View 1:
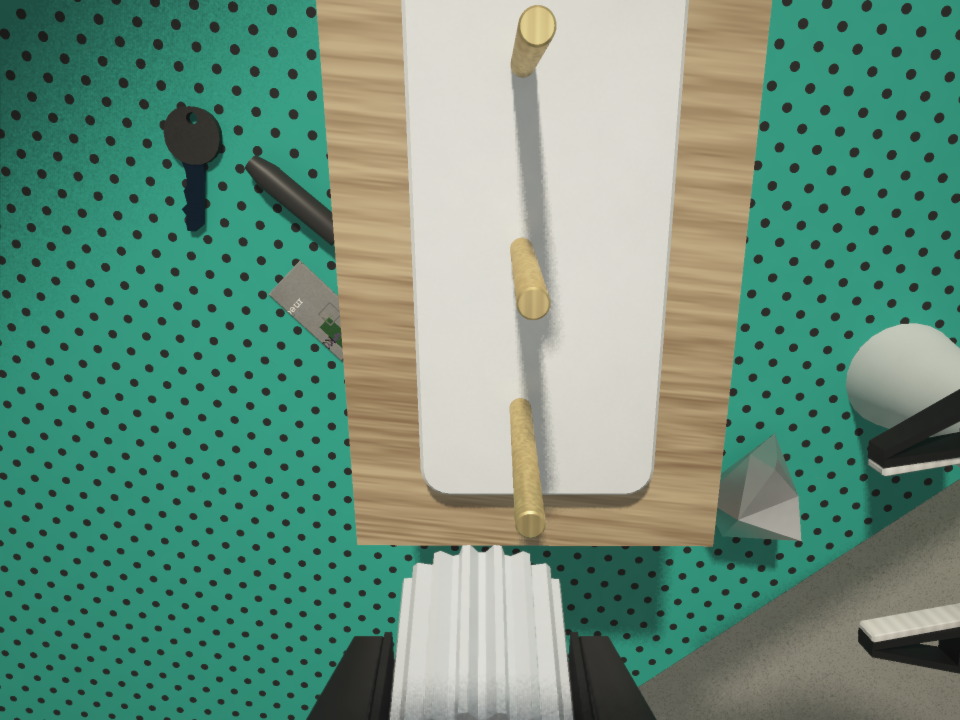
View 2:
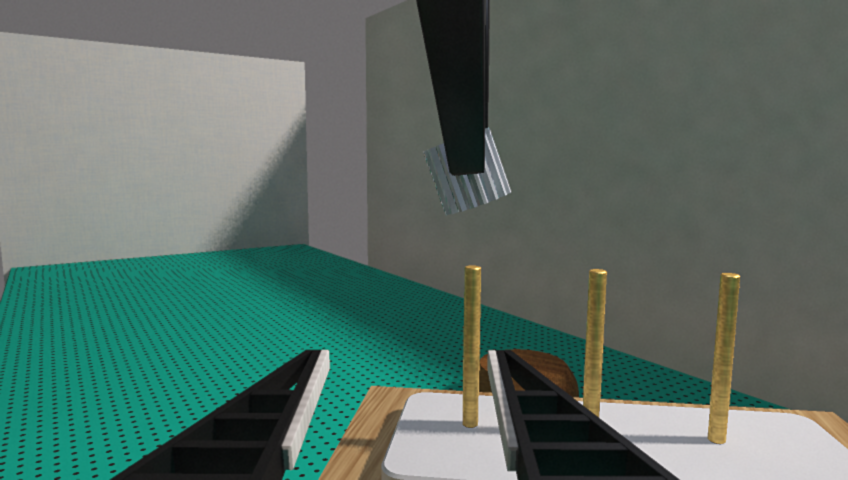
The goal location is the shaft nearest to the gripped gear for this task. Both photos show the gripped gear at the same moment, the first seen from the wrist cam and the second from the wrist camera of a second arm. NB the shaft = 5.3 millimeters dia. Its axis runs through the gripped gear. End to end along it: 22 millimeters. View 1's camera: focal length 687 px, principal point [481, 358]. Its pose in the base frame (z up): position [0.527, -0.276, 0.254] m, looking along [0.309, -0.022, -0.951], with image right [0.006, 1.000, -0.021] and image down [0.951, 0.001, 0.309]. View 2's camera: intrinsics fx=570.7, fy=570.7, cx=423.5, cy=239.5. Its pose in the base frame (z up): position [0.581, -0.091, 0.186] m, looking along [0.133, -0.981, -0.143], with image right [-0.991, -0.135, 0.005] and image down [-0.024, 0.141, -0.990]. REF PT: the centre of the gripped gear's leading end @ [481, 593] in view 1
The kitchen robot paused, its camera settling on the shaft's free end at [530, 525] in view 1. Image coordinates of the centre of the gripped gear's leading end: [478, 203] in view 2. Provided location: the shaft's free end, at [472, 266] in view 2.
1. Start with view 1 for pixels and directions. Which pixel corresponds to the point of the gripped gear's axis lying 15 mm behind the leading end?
[481, 699]

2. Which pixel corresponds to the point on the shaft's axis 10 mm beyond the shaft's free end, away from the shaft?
[533, 560]

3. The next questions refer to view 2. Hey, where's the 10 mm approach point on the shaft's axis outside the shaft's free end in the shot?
[473, 235]

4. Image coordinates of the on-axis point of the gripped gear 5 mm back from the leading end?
[473, 188]

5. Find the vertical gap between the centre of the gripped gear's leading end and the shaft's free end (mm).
19.6 mm

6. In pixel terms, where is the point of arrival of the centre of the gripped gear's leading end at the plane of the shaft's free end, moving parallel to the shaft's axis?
[477, 262]

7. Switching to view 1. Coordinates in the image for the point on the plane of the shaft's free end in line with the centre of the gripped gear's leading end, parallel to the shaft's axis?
[483, 520]

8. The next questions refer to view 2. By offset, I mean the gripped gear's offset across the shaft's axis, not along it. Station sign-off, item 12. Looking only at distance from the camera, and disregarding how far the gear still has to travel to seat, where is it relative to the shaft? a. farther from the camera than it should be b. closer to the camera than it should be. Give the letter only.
a

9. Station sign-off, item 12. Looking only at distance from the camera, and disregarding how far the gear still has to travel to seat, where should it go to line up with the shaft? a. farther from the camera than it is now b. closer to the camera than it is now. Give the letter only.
b

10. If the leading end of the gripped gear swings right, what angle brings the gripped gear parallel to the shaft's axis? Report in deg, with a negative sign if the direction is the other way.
-20

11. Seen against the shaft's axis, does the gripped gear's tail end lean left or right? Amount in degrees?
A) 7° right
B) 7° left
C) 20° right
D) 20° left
D

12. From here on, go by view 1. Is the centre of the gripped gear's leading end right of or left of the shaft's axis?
Left
